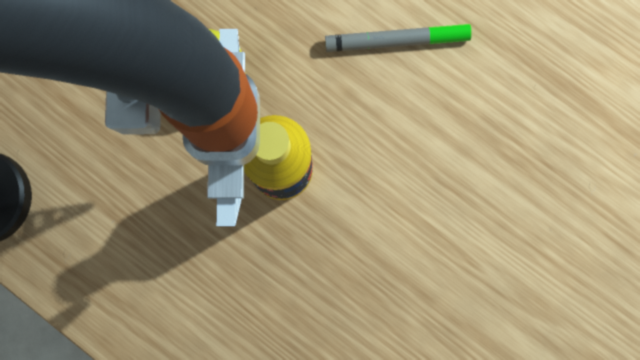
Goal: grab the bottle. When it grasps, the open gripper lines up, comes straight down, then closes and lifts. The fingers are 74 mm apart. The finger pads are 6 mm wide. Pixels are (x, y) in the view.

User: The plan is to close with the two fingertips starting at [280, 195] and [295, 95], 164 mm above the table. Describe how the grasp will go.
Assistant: The fingers miss it, and close on air.
